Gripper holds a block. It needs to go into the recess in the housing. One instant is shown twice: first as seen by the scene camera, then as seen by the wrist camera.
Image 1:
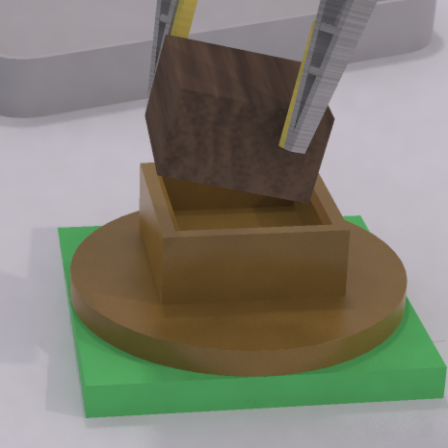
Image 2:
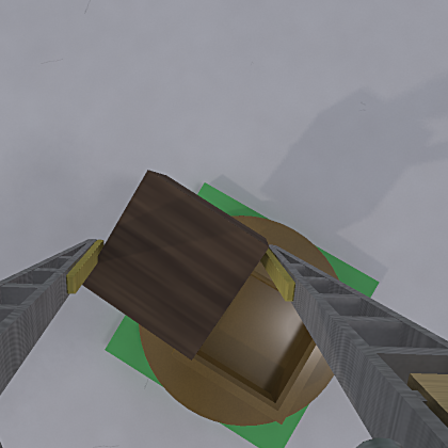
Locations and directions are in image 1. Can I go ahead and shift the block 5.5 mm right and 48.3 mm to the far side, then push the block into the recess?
No. Tilt the block's back end 13 deg left, pivoting on its leading end. Turn it 2 deg counterclockwise, as seen from its back end. Then make that move, and push it straight in.

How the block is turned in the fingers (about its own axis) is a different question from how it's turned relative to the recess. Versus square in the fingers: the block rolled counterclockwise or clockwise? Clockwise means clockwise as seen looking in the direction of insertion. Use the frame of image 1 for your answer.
Clockwise

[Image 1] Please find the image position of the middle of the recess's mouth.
(240, 195)

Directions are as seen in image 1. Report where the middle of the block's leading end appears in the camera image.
(224, 158)

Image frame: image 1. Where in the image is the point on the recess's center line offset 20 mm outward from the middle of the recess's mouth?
(242, 138)

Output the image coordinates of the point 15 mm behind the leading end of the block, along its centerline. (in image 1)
(237, 111)

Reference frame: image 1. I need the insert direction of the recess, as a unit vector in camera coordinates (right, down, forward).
[-0.02, 0.91, 0.40]

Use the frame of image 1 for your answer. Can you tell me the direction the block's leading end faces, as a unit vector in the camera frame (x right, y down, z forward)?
[-0.24, 0.89, 0.38]

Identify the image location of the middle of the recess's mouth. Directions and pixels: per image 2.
(257, 334)

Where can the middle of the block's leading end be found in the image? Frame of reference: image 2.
(184, 254)

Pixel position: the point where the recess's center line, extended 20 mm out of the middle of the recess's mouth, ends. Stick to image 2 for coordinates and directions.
(264, 343)

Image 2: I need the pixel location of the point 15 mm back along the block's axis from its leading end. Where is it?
(177, 261)

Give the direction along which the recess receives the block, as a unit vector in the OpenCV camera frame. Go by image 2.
[0.06, 0.07, 1.00]

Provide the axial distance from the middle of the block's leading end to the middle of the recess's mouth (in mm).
33.3

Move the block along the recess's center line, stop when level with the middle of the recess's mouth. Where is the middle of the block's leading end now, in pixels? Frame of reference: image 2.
(188, 257)

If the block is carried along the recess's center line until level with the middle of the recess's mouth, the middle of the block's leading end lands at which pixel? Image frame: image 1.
(220, 259)

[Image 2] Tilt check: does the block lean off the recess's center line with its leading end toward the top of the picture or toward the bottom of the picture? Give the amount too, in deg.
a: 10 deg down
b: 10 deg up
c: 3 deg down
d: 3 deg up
b
